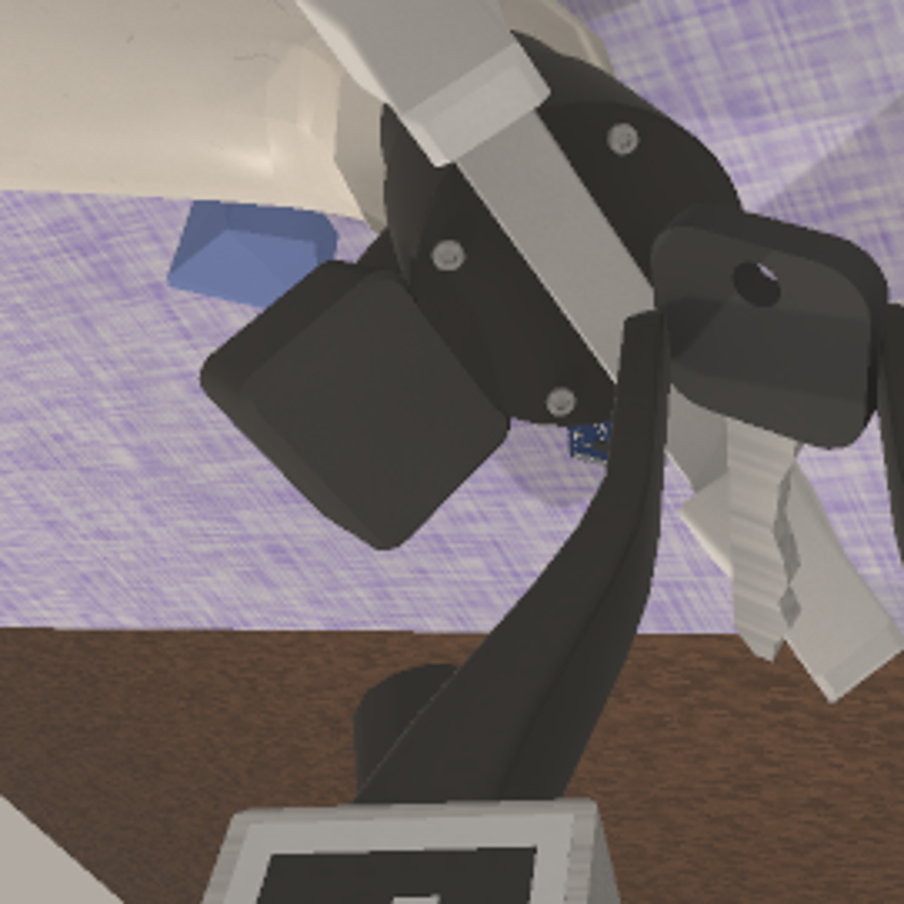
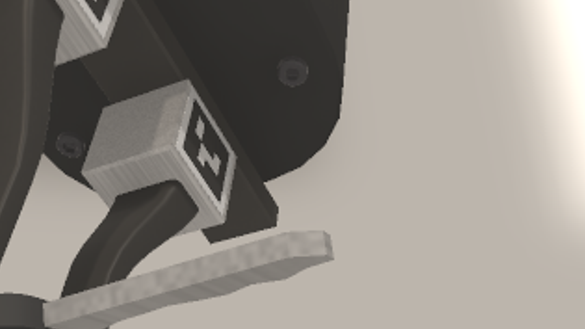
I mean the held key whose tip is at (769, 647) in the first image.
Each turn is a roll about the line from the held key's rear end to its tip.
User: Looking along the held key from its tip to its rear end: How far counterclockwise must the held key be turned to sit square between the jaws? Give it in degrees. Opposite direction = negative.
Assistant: -28

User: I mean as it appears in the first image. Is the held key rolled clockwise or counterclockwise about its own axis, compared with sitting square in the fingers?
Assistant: Clockwise

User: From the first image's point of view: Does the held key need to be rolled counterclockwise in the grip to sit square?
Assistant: Yes

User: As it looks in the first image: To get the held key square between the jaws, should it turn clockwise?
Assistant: No
